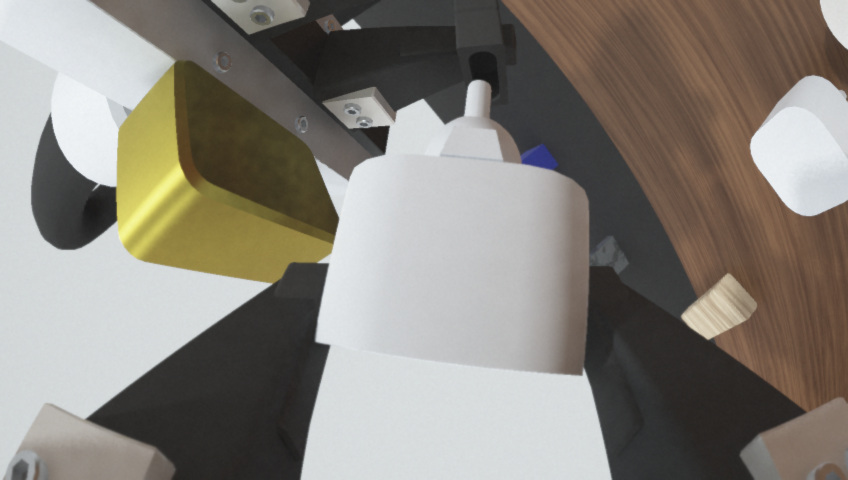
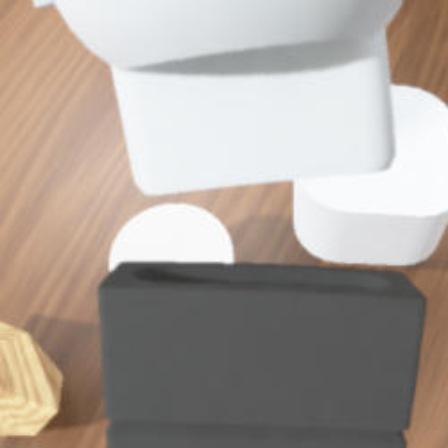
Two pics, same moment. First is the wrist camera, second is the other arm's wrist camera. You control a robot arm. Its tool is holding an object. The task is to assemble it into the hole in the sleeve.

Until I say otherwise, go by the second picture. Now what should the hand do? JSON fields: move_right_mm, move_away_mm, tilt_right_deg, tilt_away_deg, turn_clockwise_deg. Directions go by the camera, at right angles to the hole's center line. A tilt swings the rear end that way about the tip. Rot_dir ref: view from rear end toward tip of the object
{"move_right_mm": 0.1, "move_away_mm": 1.7, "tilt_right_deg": 9, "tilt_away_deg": 7, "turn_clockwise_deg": -7}
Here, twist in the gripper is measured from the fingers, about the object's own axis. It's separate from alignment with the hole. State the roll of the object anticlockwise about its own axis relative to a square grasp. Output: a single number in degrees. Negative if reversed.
+4.8
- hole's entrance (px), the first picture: (485, 79)
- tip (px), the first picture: (478, 108)
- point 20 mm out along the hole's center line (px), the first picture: (492, 172)
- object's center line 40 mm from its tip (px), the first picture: (453, 326)
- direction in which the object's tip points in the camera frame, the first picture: [0.14, -0.94, 0.30]
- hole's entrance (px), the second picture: (262, 276)
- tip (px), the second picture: (264, 176)
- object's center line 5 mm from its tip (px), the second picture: (253, 97)
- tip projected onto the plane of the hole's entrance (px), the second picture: (261, 281)
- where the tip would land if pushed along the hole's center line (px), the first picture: (476, 79)
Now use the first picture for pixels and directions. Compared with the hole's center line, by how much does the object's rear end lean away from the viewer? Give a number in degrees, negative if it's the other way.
-9.0
